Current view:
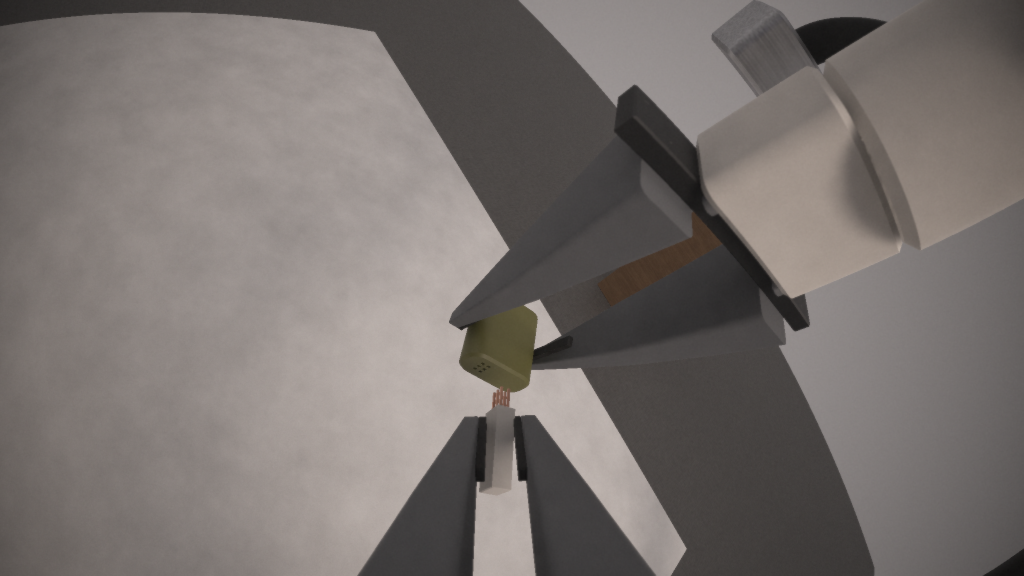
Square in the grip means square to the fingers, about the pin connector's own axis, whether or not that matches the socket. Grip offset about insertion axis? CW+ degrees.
+28°
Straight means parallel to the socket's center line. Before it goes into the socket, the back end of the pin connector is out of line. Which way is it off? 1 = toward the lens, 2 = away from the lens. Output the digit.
2
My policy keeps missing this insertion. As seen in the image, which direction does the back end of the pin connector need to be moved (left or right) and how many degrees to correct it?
Left, 6 degrees
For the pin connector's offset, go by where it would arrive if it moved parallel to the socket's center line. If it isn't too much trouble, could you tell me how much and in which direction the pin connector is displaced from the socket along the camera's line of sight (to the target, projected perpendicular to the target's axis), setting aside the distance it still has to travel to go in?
15 mm toward the camera
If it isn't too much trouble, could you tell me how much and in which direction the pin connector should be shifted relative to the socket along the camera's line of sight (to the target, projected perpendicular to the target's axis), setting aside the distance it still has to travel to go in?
15 mm away from the camera
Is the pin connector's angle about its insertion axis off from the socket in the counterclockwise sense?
Yes.
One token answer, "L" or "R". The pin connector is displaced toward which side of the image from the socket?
R
